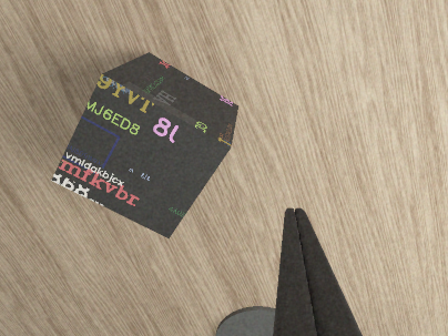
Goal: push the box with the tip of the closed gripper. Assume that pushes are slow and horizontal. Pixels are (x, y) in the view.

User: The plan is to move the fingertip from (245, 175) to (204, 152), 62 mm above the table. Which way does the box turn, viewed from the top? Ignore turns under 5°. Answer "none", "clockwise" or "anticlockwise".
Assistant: anticlockwise
